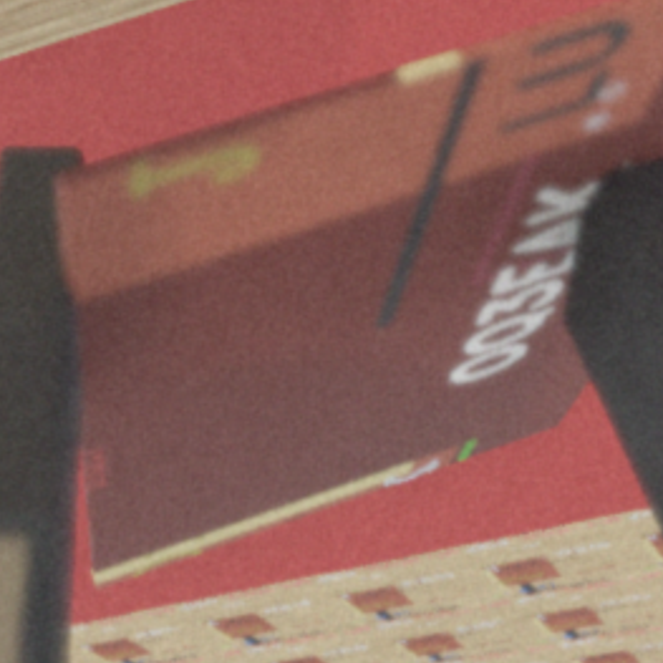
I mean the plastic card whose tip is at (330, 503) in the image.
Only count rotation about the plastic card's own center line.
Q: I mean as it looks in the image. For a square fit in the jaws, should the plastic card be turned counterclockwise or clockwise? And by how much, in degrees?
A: 20° clockwise

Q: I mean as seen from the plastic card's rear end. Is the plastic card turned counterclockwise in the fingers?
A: yes

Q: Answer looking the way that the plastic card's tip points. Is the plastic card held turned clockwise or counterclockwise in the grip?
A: counterclockwise

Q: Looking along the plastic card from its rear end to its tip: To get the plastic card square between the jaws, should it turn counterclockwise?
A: no
